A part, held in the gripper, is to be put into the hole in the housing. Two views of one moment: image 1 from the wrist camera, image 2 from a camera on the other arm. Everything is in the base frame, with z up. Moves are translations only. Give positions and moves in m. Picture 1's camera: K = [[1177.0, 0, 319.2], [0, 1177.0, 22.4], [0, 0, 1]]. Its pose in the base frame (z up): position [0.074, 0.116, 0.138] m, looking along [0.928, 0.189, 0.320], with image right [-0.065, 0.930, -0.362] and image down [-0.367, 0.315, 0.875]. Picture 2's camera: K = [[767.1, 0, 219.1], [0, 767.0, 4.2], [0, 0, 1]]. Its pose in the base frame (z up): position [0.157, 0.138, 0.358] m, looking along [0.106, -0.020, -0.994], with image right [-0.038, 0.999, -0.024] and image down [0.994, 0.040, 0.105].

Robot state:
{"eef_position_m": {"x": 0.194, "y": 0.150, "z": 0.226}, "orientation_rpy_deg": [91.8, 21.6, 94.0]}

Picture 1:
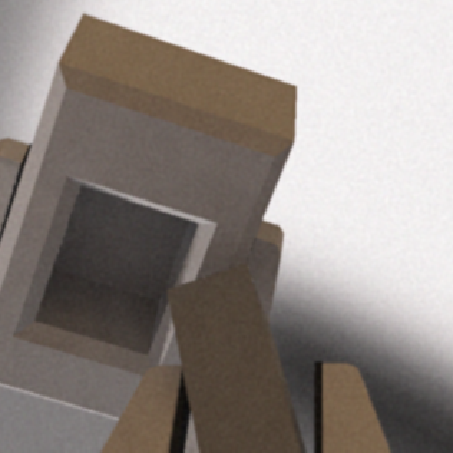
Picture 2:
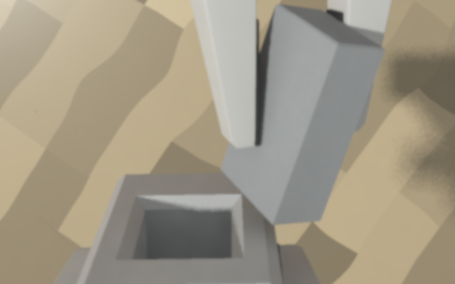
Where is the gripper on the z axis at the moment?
0.226
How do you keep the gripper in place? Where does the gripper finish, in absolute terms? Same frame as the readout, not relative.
{"x": 0.194, "y": 0.150, "z": 0.226}
